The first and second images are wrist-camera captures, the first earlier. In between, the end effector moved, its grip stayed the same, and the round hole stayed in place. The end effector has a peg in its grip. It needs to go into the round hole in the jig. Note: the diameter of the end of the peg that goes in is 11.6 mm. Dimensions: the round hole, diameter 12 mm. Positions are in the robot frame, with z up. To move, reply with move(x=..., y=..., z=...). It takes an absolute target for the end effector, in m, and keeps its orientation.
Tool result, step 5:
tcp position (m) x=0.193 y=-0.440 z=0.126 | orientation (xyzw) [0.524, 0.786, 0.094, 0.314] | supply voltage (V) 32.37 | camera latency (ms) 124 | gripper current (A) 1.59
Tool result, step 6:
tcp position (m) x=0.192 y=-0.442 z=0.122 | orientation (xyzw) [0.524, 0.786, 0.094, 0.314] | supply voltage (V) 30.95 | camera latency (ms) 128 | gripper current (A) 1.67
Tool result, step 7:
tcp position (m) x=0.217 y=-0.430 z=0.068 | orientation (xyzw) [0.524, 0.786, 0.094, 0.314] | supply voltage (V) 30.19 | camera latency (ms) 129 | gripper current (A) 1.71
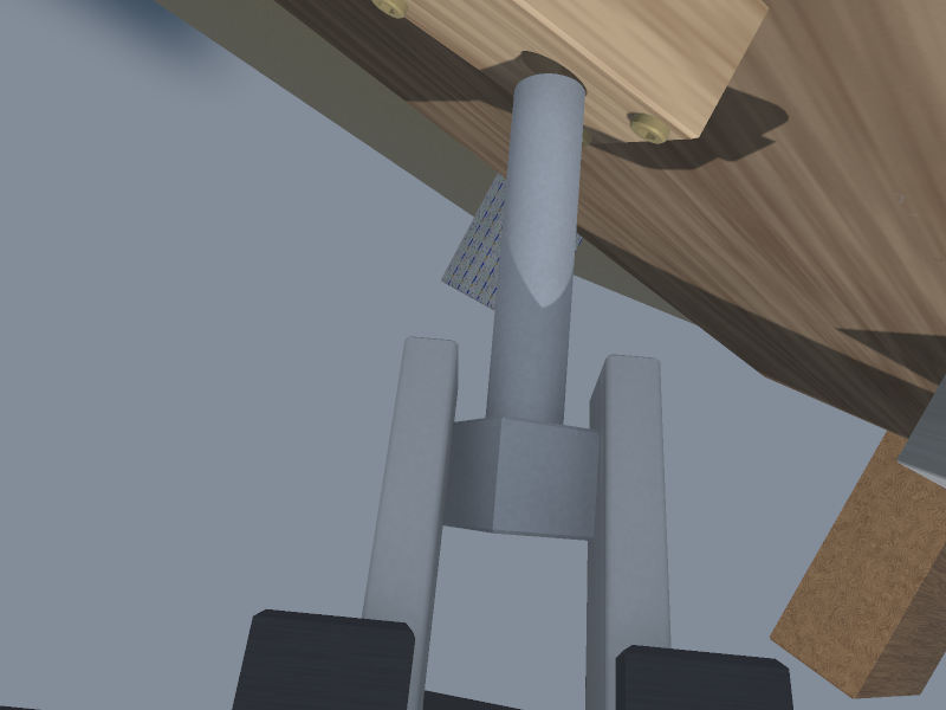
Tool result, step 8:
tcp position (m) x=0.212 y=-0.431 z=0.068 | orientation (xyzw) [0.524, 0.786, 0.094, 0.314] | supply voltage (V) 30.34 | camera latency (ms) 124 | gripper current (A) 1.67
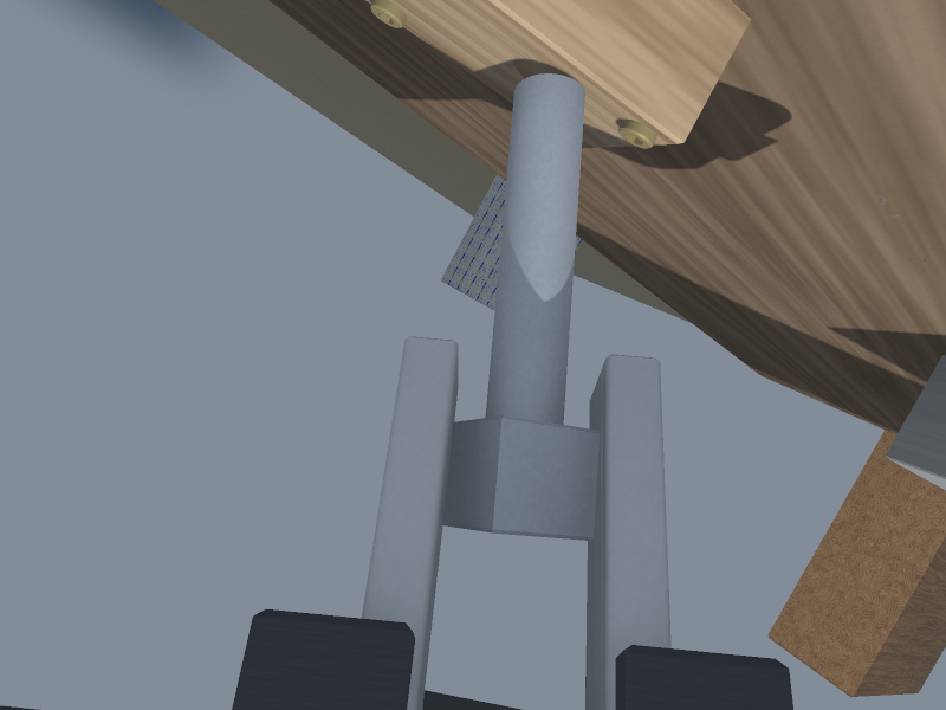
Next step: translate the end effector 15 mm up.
move(x=0.212, y=-0.431, z=0.083)
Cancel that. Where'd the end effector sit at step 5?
x=0.193 y=-0.440 z=0.126
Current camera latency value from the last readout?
124 ms
